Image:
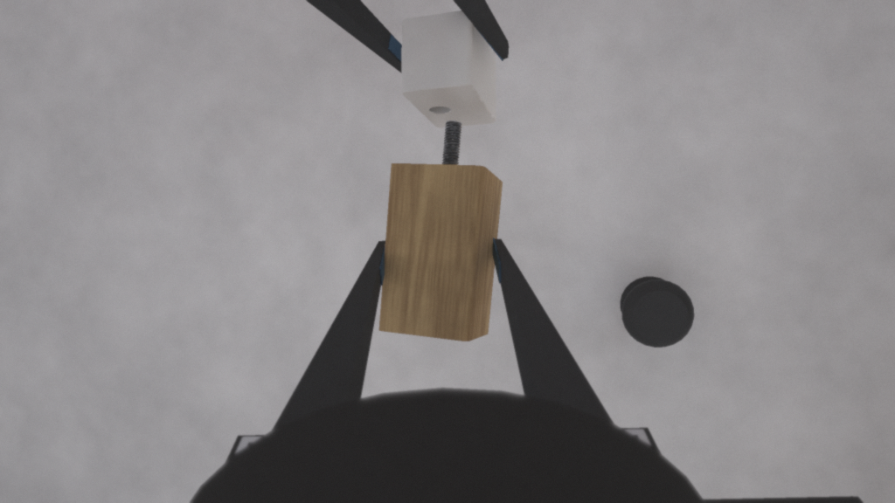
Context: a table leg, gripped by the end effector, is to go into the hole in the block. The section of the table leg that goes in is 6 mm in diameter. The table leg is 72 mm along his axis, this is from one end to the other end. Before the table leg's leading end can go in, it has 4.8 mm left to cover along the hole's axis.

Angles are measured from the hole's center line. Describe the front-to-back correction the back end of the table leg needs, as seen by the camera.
Leaning toward the camera

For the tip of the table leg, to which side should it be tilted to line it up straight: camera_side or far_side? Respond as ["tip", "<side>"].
["tip", "far_side"]
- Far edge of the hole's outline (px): [440, 113]
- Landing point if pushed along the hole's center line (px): [453, 109]
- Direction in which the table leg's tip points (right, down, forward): [0.09, -1.00, 0.05]

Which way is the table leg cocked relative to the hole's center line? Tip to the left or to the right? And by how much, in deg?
Right, 4°

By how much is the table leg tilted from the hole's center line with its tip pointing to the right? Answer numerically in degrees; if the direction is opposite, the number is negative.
4
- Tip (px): [453, 122]

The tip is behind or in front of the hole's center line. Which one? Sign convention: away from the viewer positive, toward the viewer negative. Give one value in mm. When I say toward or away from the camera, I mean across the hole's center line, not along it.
-1.0
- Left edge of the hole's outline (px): [429, 110]
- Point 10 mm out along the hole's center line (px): [439, 138]
